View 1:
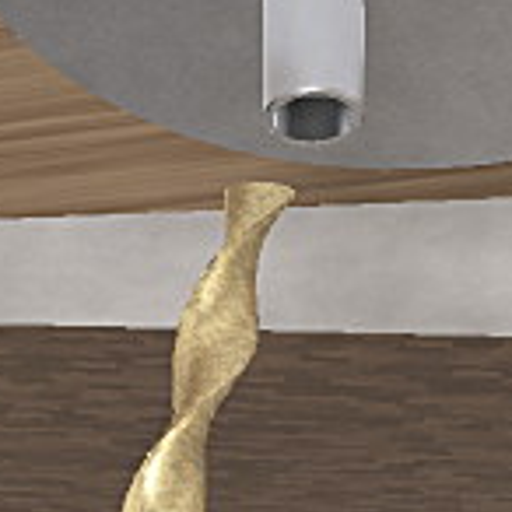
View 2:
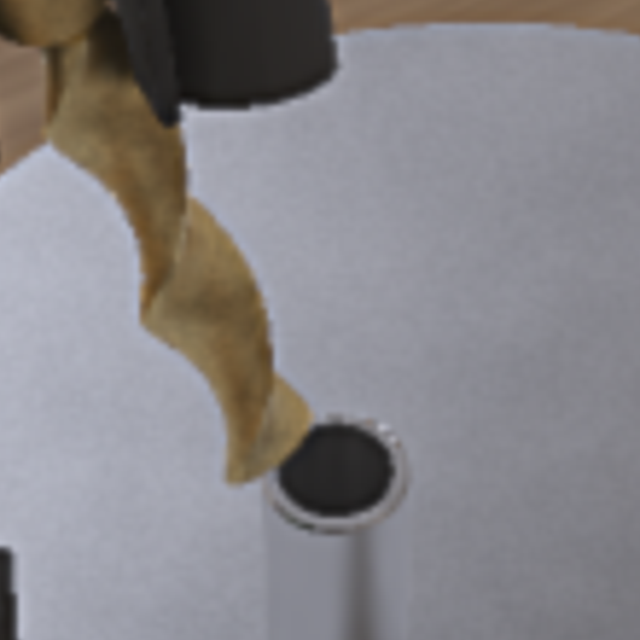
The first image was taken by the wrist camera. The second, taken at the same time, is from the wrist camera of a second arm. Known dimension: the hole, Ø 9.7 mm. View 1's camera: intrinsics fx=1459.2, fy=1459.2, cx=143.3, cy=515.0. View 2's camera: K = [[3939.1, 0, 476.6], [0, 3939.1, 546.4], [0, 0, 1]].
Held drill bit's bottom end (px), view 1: (260, 192)
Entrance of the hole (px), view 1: (313, 119)
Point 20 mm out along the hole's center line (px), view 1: (313, 268)
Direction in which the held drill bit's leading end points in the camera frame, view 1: [0.27, -0.91, 0.31]
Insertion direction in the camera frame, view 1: [0.03, -0.95, 0.30]
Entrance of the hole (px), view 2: (335, 470)
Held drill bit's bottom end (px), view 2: (267, 444)
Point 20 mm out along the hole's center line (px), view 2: (333, 319)
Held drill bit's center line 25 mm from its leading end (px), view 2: (181, 266)
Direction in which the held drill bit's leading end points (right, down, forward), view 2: [0.21, 0.51, 0.83]
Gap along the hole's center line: 8.9 mm
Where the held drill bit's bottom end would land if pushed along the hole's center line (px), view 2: (270, 509)
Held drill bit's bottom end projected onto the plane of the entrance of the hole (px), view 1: (260, 127)
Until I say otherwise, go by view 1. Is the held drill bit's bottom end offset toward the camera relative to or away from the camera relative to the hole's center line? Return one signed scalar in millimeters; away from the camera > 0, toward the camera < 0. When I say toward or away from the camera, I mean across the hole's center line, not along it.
1.6
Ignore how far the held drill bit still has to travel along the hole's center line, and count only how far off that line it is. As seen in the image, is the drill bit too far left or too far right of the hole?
Too far left
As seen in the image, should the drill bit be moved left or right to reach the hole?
Right
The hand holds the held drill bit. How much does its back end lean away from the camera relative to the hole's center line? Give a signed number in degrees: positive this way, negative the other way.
-2
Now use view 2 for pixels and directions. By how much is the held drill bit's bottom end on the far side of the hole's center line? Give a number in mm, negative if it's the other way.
-3.8
